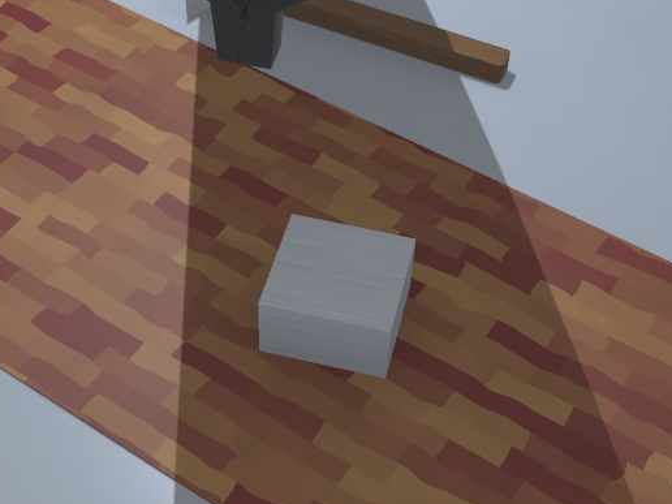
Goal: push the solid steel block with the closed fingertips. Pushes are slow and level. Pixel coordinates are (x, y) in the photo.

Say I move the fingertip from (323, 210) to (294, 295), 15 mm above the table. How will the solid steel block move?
It slides, and turns counterclockwise by about 25° (seen from above).
